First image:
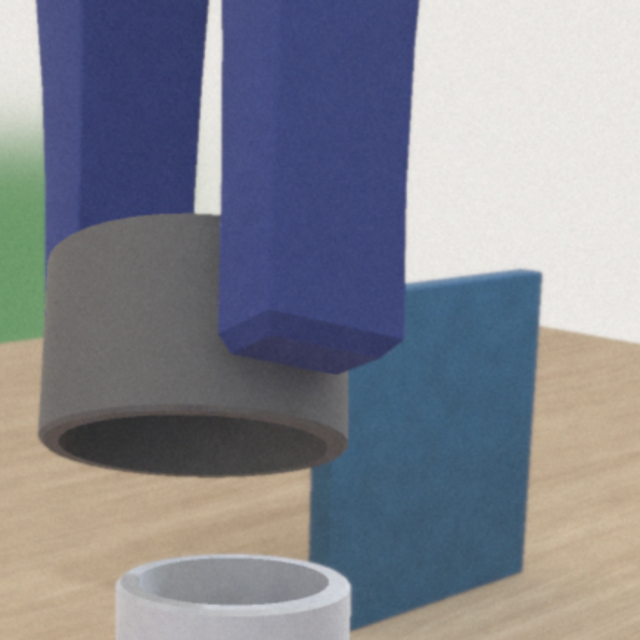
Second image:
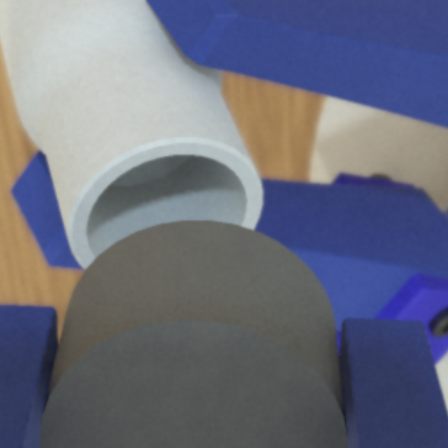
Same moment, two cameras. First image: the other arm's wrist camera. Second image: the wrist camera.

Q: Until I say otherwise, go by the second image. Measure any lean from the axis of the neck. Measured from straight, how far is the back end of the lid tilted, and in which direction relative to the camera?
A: 16°, toward the camera
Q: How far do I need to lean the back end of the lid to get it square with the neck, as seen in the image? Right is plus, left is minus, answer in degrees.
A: 13°
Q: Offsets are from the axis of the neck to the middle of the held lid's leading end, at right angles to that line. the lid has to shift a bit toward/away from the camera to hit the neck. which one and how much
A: toward, 3.2 mm
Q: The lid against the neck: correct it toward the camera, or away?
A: toward the camera
